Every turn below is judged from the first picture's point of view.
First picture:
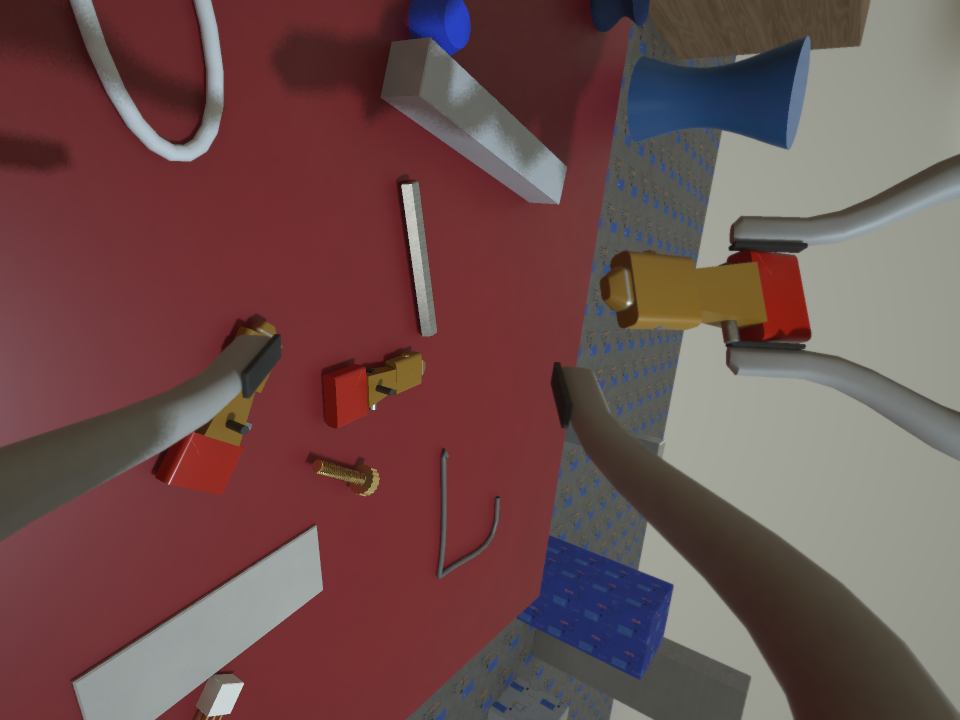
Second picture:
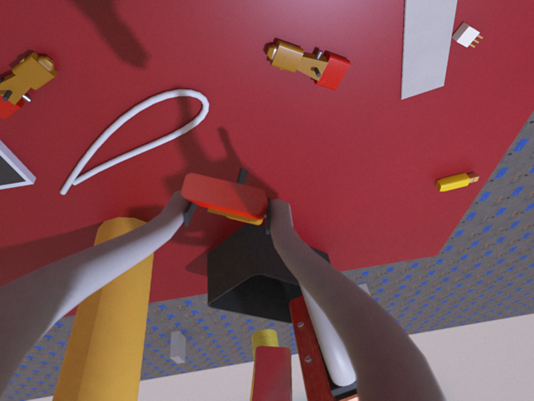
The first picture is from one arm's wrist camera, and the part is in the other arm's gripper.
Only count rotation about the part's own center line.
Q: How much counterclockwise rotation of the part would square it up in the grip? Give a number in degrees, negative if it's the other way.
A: -8.3

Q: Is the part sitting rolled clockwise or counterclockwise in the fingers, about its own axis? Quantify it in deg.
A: 8.3° counterclockwise

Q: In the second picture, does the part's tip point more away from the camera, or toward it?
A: Away
